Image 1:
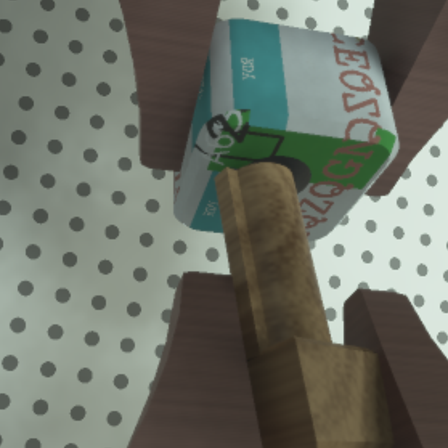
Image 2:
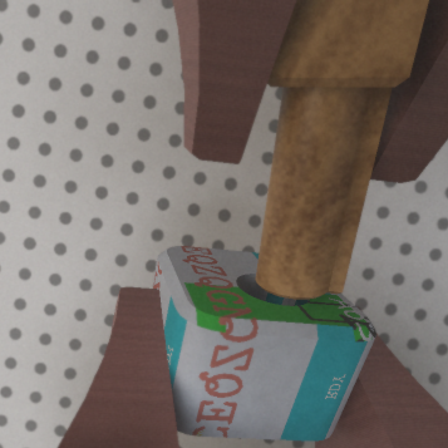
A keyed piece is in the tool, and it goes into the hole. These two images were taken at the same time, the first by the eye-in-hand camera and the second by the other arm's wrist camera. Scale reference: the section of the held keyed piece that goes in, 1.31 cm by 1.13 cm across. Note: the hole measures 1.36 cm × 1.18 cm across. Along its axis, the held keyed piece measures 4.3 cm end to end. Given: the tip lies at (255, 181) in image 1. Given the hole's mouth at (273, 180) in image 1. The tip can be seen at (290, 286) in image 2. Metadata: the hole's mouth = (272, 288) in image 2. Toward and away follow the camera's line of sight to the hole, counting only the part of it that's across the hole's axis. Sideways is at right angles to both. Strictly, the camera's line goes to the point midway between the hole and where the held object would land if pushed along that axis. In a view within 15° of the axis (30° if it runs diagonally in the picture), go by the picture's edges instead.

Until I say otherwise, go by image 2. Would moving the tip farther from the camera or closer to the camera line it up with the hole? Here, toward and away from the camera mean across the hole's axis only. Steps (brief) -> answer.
Image 2: tip at (290, 286), hole at (272, 288)
Image 1: tip at (255, 181), hole at (273, 180)
Let g be the gap along the axis, d the offset away from image 2's camera, and s the offset to the right in image 2
s ≈ 2.6 mm
In image 2 it looks 1.2 mm out along the axis: 0.93 g + 0.37 d - 0.01 s = 1.2
In image 1 it looks -2.7 mm across the axis (right is positive): -0.78 d - 0.62 s = -2.7
Solving: g = 0.8 mm, d = 1.4 mm
=> Closer

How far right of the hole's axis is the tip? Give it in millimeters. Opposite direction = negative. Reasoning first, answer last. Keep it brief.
Tip at (290, 286), hole at (272, 288)
Gap along the axis ≈ 0.8 mm
Pushed straight in, it lands at (289, 290)
Its miss has a component of 16.7 px right
Scale that way ≈ 6.47 px/mm
Offset = 16.7 / 6.47 = 2.6 mm
=> 2.6

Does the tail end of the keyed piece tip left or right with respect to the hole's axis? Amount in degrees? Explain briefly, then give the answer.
Tip at (290, 286)
30 mm back along its center line: (328, 80)
If it were straight, that would be at (357, 82)
The difference has a component of 28.5 px left
At about 8.08 px/mm, that's 28.5 / 8.08 = 3.5 mm
Its tail end leans asin(3.5 / 30) = 7° that way, so its tip points right
=> 7° left

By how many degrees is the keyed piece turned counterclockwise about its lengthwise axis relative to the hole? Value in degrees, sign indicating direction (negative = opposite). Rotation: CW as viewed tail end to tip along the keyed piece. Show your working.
Across its tip, its midline runs from (253, 281) to (330, 291)
Matched to the hole, that would run from (255, 287) to (326, 284)
So it's rolled about 24° clockwise
=> -24
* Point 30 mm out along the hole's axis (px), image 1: (289, 358)
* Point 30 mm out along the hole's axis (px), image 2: (334, 85)
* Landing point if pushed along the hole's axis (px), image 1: (255, 177)

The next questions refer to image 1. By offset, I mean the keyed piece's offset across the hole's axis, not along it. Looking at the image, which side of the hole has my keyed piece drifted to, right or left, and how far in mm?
Left, 2.7 mm

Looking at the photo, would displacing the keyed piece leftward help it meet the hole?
No
